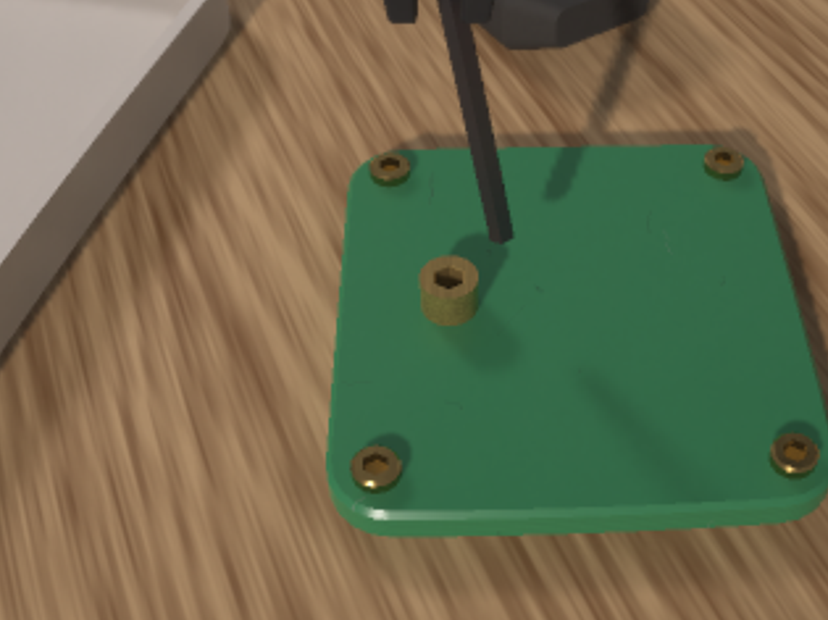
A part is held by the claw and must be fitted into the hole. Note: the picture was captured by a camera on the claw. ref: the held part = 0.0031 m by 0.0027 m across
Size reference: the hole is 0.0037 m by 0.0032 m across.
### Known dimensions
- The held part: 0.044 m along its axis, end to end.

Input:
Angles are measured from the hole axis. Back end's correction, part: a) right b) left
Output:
a
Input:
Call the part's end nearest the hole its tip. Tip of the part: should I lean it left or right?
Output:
Left.
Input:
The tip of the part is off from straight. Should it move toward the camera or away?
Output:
away
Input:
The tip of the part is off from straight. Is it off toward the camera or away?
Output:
toward
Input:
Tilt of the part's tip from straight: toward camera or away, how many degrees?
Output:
Toward, 3°
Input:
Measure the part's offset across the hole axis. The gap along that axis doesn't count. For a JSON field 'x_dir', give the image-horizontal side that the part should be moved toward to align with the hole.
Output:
left
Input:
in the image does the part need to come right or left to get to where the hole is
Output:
left
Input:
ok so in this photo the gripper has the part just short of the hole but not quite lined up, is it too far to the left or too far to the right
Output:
too far to the right
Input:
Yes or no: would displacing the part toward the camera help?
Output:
Yes
